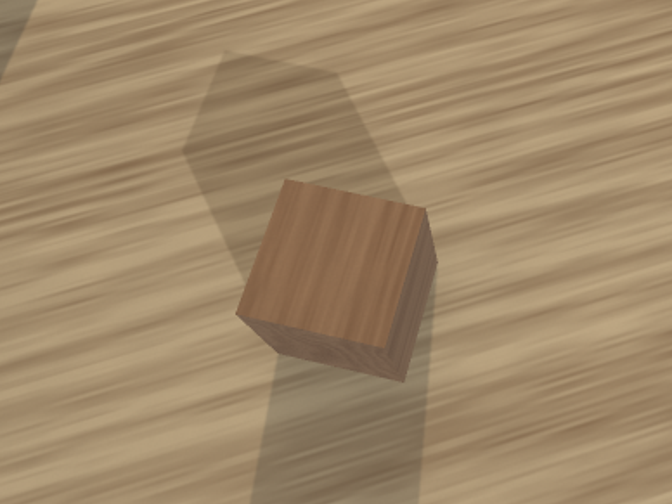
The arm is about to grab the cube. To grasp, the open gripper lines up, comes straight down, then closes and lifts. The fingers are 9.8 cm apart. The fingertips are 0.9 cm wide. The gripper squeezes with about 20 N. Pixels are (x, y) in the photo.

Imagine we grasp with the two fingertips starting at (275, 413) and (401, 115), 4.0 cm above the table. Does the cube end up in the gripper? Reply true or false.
true
